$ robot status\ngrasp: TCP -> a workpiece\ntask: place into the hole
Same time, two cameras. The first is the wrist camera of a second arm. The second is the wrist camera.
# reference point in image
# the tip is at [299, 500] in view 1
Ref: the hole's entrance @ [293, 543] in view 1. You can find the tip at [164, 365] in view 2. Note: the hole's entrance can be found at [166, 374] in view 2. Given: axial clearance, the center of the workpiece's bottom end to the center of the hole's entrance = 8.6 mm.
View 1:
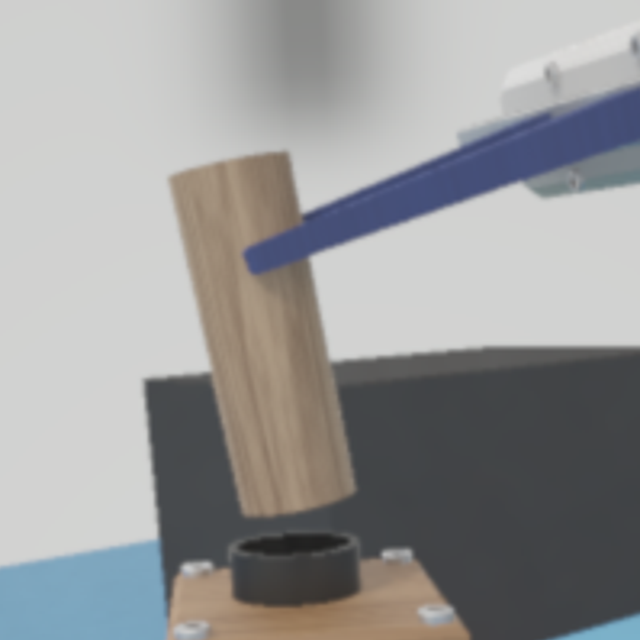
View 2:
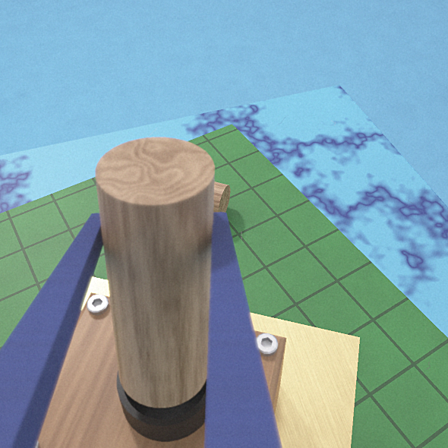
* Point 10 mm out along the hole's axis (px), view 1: [290, 494]
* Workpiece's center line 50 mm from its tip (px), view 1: [244, 241]
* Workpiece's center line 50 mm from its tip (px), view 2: [157, 219]
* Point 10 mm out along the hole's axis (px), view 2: [163, 356]
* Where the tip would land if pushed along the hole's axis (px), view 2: [166, 381]
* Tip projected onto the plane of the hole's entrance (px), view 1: [301, 542]
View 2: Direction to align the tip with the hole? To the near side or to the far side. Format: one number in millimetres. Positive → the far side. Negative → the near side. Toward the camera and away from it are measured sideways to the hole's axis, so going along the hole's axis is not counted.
1.8
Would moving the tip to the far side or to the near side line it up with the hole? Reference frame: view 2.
Far side
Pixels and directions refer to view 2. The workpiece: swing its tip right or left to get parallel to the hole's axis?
Right
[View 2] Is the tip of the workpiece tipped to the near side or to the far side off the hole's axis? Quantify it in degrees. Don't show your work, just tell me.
Near side, 7.4°
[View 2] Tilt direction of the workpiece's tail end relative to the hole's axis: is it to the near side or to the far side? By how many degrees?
Far side, 7.4°
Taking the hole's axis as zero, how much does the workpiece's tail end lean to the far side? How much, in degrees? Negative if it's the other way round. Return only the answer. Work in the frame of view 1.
-0.2
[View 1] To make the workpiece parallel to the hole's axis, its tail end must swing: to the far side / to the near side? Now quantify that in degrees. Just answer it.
Far side, 0.2°
